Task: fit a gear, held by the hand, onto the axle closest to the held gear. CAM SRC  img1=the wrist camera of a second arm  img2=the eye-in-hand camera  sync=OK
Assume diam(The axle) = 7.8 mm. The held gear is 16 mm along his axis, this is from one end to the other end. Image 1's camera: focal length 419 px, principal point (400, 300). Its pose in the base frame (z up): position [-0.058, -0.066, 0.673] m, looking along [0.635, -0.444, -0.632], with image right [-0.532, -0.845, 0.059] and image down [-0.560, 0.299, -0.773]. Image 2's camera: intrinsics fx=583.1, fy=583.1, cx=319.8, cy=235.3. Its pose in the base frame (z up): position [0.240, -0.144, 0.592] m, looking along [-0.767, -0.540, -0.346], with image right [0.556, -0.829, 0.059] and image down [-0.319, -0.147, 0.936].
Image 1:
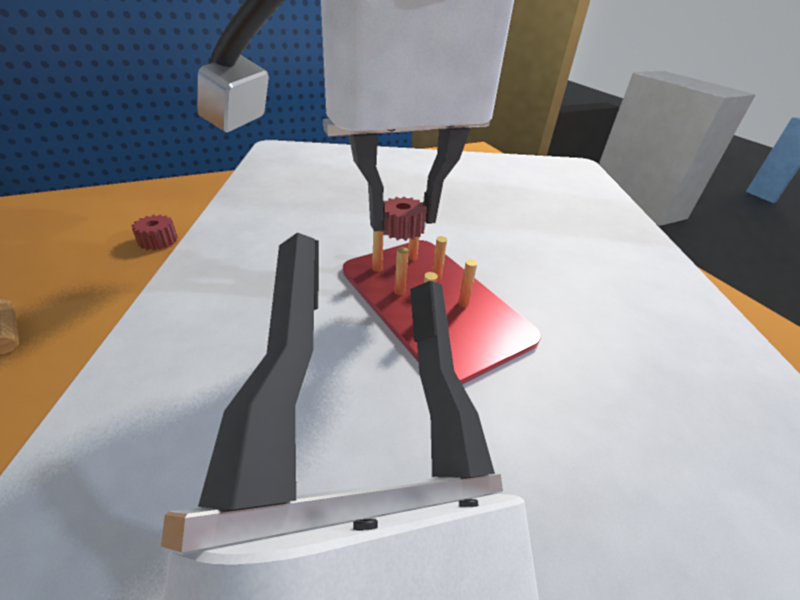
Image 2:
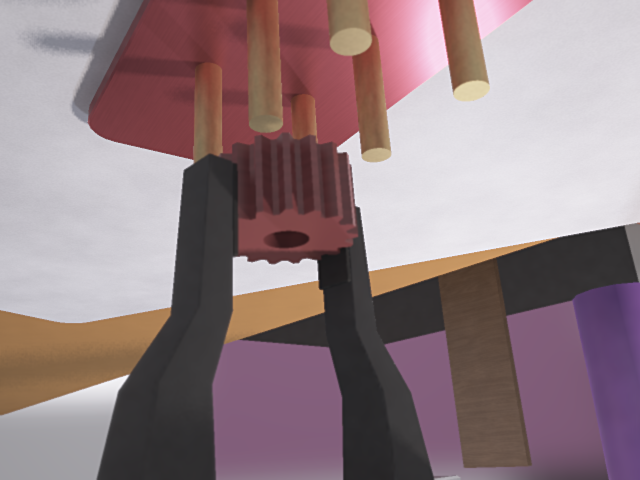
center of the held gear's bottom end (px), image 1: (402, 229)
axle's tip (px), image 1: (402, 250)
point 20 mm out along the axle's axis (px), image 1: (404, 223)
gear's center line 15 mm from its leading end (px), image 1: (403, 208)
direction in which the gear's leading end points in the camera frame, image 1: [-0.03, 0.79, 0.62]
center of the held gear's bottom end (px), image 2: (283, 169)
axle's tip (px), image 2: (265, 123)
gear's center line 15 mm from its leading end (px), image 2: (286, 233)
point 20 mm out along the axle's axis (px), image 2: (268, 203)
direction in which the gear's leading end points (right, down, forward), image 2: [-0.06, -0.92, 0.38]
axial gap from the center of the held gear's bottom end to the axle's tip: 13.4 mm
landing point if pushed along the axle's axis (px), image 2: (281, 116)
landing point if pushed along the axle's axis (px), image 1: (401, 246)
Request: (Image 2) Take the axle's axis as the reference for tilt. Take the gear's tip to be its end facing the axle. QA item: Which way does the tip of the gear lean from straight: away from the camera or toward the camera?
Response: The tip leans 2° away from the camera.
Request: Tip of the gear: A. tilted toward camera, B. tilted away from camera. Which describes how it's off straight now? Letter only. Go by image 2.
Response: B
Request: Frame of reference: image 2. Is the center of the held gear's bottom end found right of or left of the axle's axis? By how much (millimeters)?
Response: right, 3.5 mm
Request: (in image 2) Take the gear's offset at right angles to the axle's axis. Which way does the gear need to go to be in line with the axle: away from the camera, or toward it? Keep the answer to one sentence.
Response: It needs to go away from the camera.
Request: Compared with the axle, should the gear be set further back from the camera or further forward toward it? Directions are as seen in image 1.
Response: Further forward
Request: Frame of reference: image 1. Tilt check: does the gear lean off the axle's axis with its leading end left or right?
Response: right
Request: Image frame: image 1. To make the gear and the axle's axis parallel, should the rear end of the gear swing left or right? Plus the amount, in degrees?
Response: right, 2°
